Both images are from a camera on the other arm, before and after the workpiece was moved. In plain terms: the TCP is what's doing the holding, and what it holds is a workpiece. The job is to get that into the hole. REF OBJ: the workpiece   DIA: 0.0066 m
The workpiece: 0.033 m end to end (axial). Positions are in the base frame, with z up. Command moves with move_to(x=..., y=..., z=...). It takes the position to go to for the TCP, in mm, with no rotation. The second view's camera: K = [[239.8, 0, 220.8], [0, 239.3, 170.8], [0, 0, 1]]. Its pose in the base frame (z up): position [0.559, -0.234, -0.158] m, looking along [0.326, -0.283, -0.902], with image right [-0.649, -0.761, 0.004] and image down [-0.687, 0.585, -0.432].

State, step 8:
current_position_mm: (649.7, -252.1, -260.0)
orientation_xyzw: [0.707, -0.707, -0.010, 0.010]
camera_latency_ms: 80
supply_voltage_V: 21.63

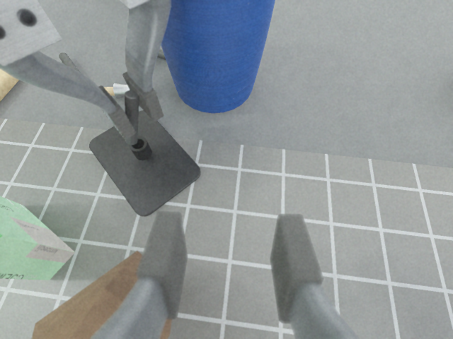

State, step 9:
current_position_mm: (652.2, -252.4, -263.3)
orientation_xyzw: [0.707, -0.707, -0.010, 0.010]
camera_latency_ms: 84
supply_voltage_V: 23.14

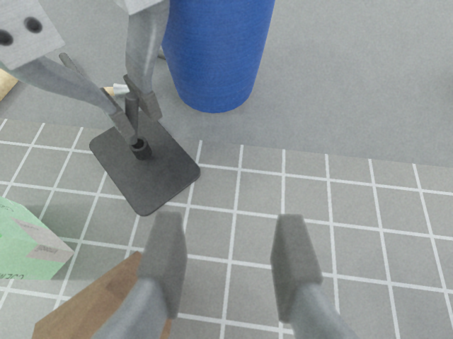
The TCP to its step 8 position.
move_to(x=649.7, y=-252.1, z=-260.0)
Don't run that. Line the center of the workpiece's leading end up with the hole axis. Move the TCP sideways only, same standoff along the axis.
move_to(x=649.9, y=-254.7, z=-263.3)
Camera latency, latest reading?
84 ms
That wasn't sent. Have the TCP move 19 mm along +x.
move_to(x=671.2, y=-252.4, z=-263.3)
